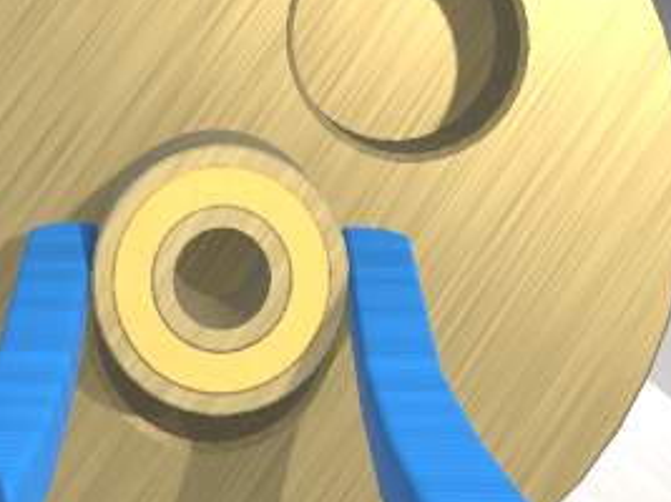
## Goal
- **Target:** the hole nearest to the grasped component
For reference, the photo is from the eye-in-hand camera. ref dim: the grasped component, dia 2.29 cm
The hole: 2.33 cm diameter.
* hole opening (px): [211, 319]
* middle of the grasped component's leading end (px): [215, 249]
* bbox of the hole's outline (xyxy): [93, 196, 330, 445]
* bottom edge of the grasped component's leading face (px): [215, 372]
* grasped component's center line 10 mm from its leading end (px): [221, 277]
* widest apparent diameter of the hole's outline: 249 px
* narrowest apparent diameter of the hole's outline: 235 px
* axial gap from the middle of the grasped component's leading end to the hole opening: 1.1 mm
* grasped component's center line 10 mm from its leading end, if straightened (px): [214, 277]
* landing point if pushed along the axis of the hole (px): [215, 246]
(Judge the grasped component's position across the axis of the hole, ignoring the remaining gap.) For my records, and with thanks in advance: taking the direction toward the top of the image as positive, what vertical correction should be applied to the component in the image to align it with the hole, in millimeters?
-6.9 mm
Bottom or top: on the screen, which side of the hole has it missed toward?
top
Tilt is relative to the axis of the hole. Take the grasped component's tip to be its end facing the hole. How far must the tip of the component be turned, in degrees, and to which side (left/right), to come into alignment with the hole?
3.7 degrees, right
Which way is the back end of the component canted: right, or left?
It's canted right.
